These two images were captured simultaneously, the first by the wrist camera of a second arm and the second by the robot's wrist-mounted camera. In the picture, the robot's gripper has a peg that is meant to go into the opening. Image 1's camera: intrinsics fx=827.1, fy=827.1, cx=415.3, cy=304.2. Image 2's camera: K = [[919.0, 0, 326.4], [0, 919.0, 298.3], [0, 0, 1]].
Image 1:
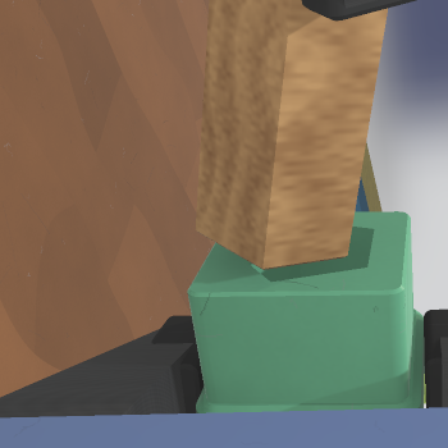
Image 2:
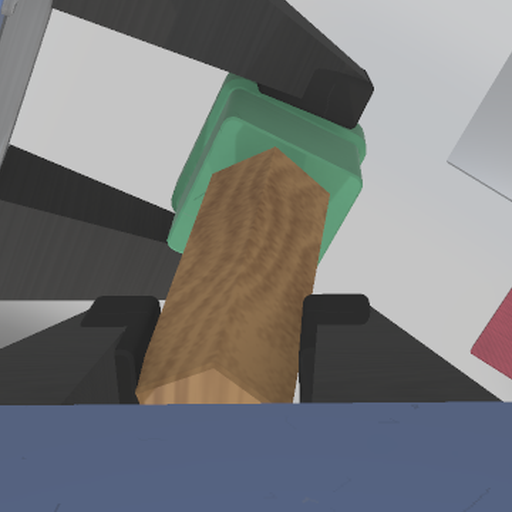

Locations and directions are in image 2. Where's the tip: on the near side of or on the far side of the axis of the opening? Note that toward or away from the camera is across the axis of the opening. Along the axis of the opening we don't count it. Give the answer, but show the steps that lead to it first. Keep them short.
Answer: Image 2: tip at [269, 198], opening at [263, 214]
Image 1: tip at [275, 236], opening at [308, 248]
Let g be the gap along the axis, d the offset away from image 2's camera, and s the offset to the right in image 2
s ≈ 0.8 mm
In image 2 it looks -2.8 mm out along the axis: 0.41 g + 0.91 d - 0.01 s = -2.8
In image 1 it looks 1.9 mm out along the axis: 0.91 g + 0.07 d + 0.4 s = 1.9
Solving: g = 2.0 mm, d = -4.0 mm
=> near side
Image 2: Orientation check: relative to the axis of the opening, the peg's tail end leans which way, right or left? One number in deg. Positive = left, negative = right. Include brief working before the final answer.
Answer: Tip at [269, 198]
30 mm back along its center line: [237, 317]
If it were straight, that would be at [261, 285]
The difference has a component of 20.8 px left
At about 7.4 px/mm, that's 20.8 / 7.4 = 2.8 mm
Its tail end leans asin(2.8 / 30) = 5° that way, so its tip points right
=> 5
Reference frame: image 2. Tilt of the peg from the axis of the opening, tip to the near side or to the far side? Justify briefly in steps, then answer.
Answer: Tip at [269, 198]
30 mm back along its center line: [237, 317]
If it were straight, that would be at [261, 285]
The difference has a component of 36.8 px to the far side
At about 6.42 px/mm, that's 36.8 / 6.42 = 5.7 mm
Its tail end leans asin(5.7 / 30) = 11° that way, so its tip points to the near side
=> near side
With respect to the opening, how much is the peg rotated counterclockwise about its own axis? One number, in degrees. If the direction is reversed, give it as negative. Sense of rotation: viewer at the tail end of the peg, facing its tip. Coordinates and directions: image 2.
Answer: 19
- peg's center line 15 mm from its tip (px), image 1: [288, 124]
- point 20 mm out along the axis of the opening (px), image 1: [293, 94]
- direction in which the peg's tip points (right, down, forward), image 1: [-0.18, 0.85, 0.49]
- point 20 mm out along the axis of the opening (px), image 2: [257, 269]
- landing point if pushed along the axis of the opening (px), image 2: [270, 193]
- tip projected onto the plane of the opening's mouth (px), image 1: [277, 250]
